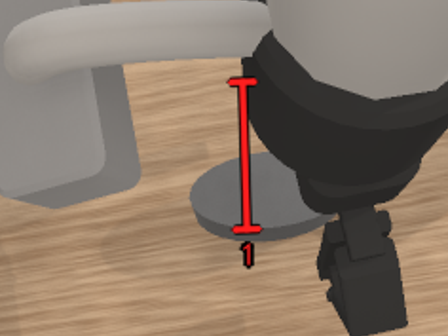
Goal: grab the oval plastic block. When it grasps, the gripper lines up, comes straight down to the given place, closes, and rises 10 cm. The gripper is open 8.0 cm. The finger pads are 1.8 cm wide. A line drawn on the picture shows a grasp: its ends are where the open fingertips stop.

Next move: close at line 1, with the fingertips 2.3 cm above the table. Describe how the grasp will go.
A finger hits the oval plastic block on the way in.
